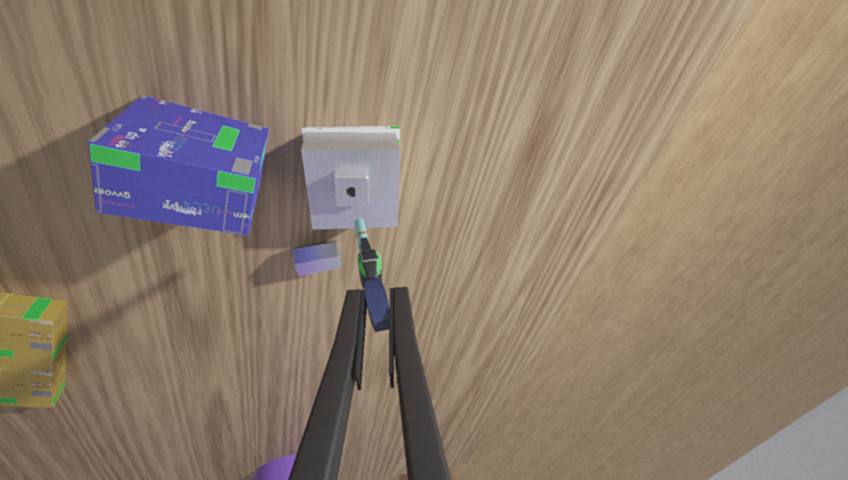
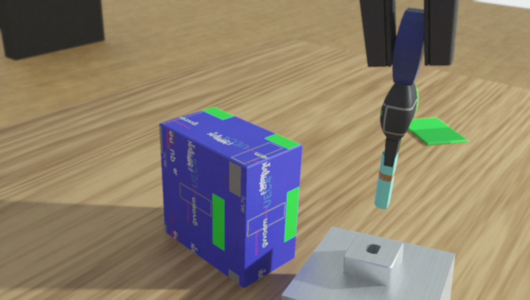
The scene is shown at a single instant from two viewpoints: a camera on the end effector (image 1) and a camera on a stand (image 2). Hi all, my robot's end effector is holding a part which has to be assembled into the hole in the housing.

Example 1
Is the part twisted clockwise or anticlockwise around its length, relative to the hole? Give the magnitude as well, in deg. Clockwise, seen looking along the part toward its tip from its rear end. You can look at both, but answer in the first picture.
4 deg anticlockwise

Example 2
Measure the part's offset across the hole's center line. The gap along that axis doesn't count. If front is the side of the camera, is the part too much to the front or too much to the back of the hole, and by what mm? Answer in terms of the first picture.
Too much to the back, 5.2 mm.
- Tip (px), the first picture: (360, 223)
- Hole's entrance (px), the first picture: (351, 192)
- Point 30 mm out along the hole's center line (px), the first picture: (351, 222)
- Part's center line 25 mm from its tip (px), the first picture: (366, 253)
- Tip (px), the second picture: (382, 204)
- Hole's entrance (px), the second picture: (374, 249)
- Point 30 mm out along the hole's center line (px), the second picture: (377, 178)
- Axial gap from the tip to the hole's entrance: 22.8 mm
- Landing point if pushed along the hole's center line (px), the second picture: (380, 258)
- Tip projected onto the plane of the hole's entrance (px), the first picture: (359, 200)

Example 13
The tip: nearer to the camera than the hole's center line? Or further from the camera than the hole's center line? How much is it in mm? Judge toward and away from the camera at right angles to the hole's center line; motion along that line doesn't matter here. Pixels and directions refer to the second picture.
6.2 mm nearer

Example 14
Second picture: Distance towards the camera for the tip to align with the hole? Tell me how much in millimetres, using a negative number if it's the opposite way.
-6.2
